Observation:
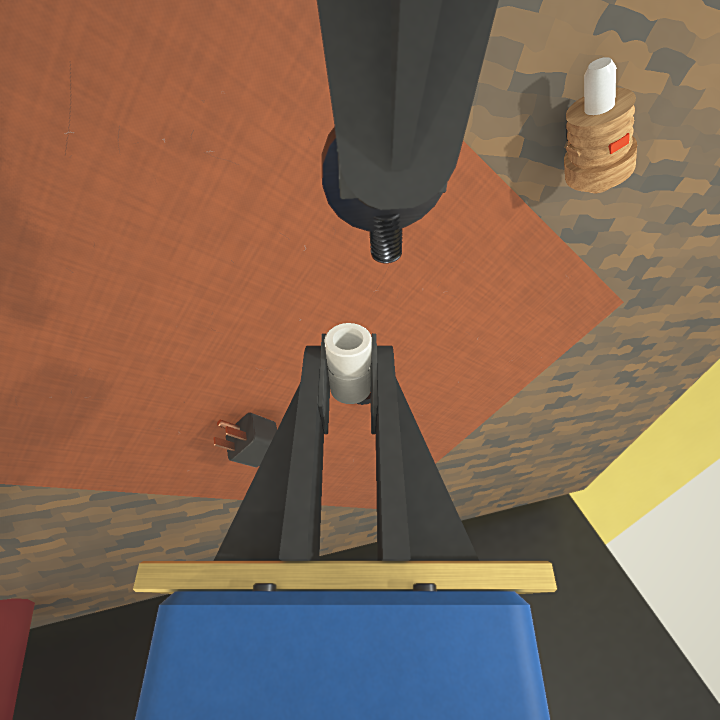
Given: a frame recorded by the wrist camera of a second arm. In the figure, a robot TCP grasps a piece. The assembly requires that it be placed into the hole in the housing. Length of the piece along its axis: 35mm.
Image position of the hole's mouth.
[348, 338]
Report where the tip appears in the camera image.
[386, 253]
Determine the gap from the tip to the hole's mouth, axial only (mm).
24.8 mm
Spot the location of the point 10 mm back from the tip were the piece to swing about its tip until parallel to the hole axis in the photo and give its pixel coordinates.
[387, 217]
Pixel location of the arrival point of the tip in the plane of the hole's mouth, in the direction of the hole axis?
[383, 324]
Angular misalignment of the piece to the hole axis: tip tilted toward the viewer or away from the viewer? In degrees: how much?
Away, 5°
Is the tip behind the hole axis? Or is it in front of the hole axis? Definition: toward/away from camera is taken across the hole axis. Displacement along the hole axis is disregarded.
Behind
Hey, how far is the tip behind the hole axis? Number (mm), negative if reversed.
5.6
